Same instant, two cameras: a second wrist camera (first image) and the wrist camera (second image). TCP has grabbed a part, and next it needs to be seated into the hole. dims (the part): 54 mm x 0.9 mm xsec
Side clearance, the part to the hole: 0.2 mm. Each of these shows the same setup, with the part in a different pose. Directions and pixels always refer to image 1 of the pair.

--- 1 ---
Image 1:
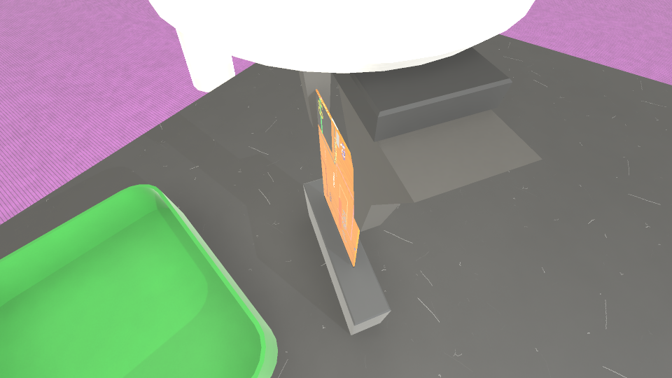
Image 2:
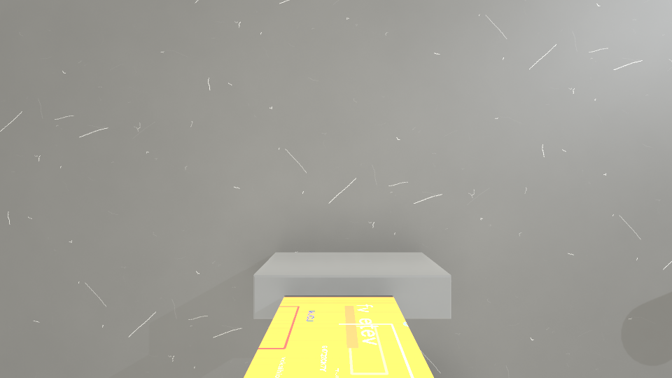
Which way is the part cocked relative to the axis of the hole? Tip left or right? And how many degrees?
0 degrees
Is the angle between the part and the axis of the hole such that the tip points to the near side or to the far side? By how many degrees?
0 degrees
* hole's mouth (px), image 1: x=338, y=228
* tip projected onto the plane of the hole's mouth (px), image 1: x=338, y=228
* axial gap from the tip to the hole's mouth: 1.4 mm

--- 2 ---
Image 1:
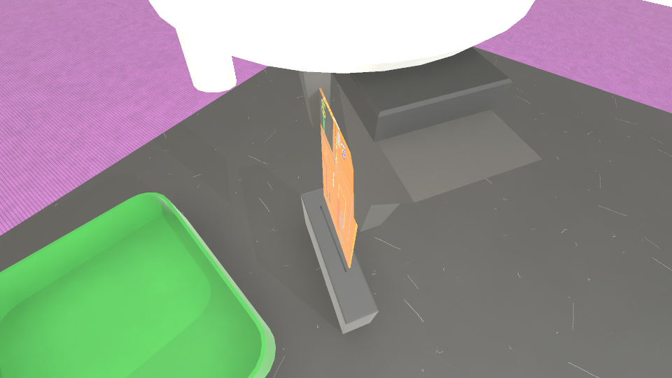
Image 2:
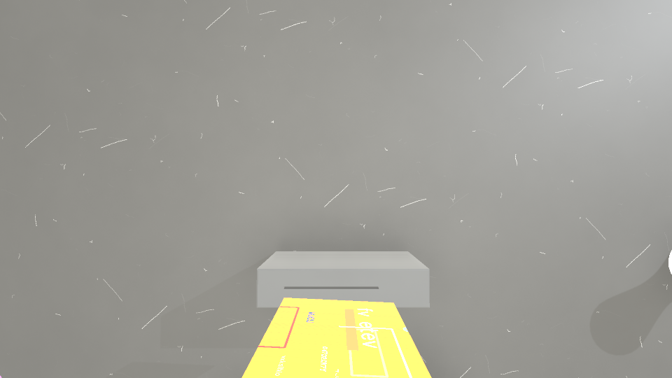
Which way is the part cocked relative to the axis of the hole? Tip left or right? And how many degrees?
0 degrees
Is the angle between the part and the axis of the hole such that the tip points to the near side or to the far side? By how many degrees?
0 degrees
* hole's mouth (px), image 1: x=332, y=236
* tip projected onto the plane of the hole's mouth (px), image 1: x=335, y=241
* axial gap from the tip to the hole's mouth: 20.8 mm

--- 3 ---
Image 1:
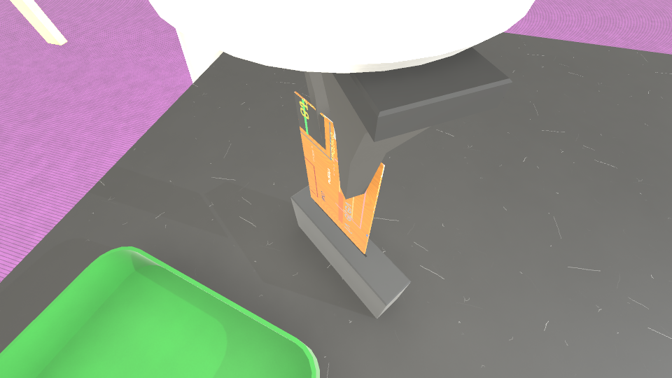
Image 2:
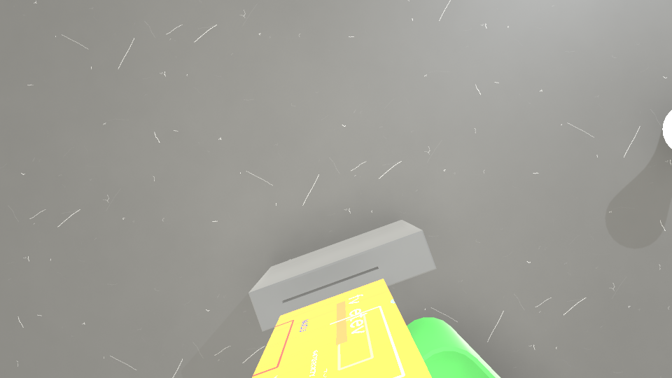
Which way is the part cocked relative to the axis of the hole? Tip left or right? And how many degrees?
0 degrees
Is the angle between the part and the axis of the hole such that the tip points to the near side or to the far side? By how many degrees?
0 degrees
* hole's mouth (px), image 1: x=339, y=227
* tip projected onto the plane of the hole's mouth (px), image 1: x=336, y=230
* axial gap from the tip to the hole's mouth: 10.4 mm

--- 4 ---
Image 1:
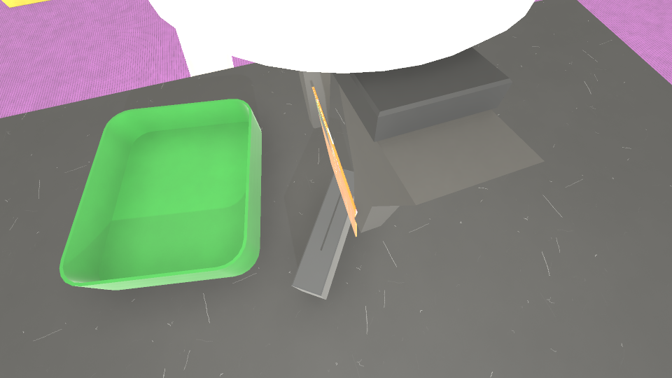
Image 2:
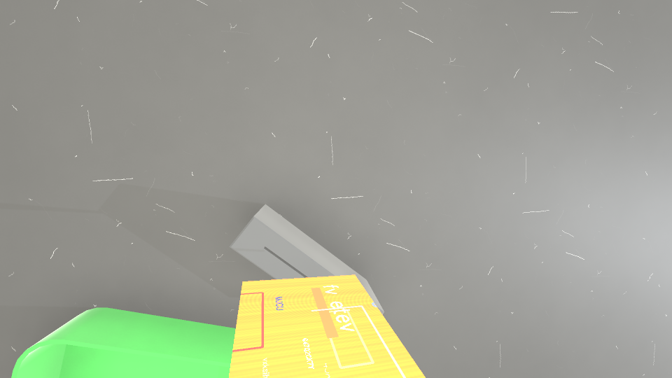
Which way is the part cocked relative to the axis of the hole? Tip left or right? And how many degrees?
3 degrees right
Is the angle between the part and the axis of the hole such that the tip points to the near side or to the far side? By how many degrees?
9 degrees to the far side
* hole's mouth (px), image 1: x=332, y=216
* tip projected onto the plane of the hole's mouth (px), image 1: x=344, y=212
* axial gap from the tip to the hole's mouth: 27.6 mm

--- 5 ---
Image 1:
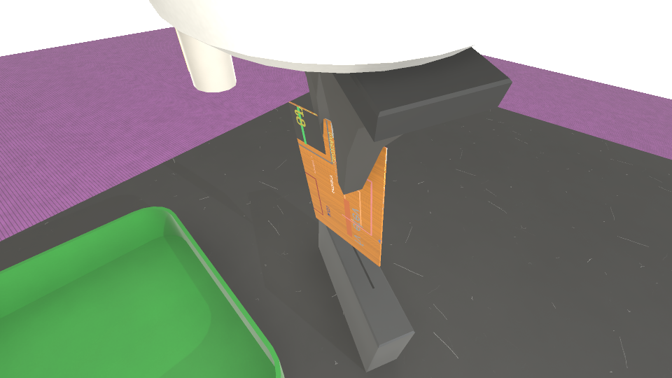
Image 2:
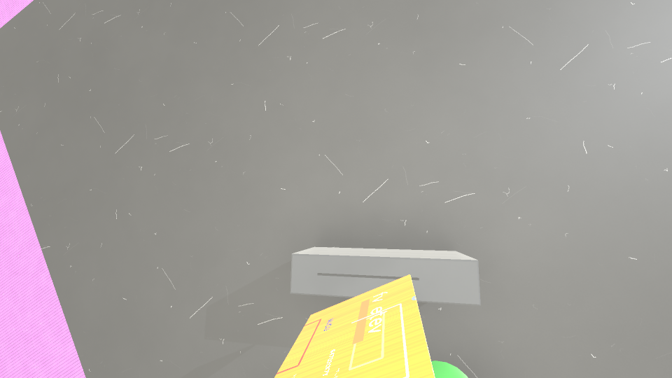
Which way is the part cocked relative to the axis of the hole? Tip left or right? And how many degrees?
8 degrees right
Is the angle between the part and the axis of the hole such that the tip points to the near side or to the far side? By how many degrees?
5 degrees to the far side
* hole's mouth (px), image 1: x=355, y=251
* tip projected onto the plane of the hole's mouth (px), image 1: x=344, y=250
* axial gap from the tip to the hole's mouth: 12.2 mm

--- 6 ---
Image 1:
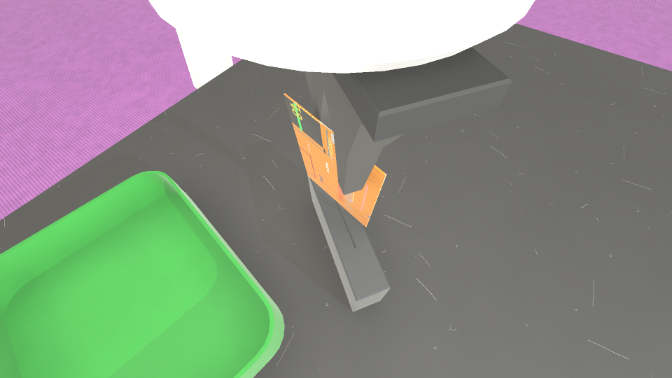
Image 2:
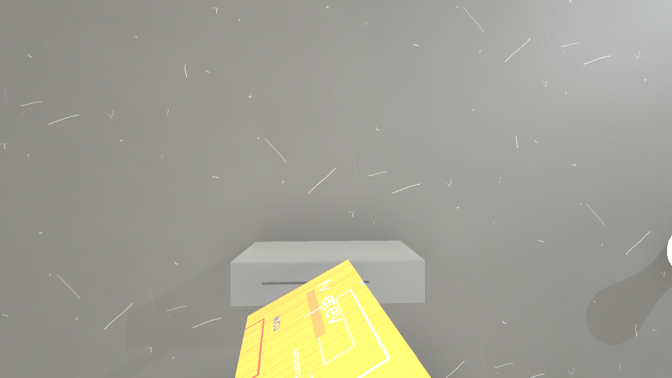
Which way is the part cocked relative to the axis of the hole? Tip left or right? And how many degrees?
1 degree right
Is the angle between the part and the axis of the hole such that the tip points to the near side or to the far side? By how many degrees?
11 degrees to the far side
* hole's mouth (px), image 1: x=340, y=212
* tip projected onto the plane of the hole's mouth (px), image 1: x=336, y=203
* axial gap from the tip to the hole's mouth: 4.6 mm
